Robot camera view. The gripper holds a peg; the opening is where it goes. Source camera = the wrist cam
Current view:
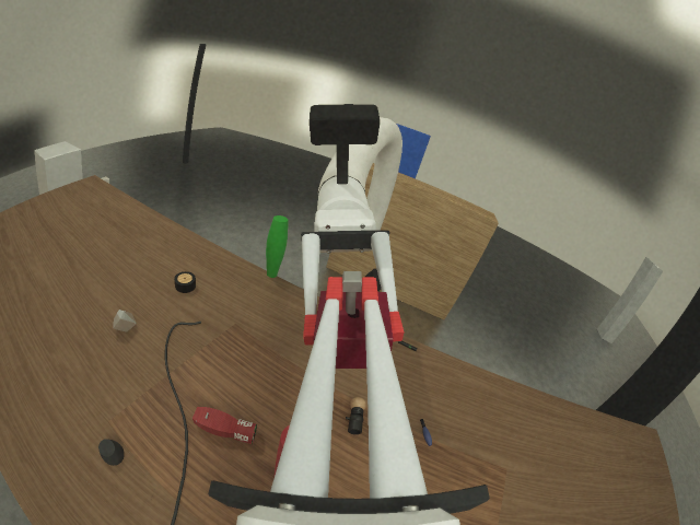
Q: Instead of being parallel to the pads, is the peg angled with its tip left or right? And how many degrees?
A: 0°

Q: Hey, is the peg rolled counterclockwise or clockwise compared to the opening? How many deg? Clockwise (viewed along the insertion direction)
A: Can't tell exactly from this view: somewhere between 4° clockwise and 27° counterclockwise. A closer look or another angle would help.

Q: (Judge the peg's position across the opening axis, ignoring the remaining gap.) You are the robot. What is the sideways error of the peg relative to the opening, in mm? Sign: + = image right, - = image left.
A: -2 mm

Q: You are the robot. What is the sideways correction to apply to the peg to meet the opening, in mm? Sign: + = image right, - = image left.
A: +2 mm
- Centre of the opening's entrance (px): (354, 313)
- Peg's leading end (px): (351, 310)
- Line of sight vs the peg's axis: 48°
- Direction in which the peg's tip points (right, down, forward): [-0.01, 0.85, 0.53]
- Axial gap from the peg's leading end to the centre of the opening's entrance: 0.000 m
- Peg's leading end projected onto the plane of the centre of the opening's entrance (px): (351, 310)
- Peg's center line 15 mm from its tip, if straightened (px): (352, 292)
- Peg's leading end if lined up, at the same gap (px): (354, 312)
